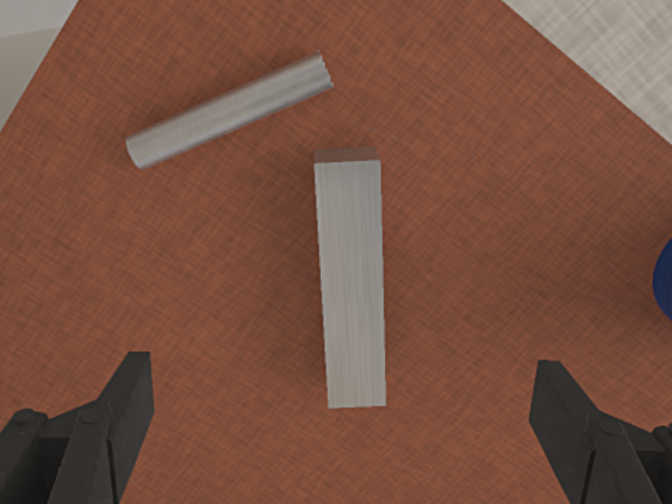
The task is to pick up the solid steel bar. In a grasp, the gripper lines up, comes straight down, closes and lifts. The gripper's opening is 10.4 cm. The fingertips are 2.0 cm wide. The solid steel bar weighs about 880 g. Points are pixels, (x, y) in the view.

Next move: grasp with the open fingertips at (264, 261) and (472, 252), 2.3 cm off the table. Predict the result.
It's held firmly, and lifts cleanly.
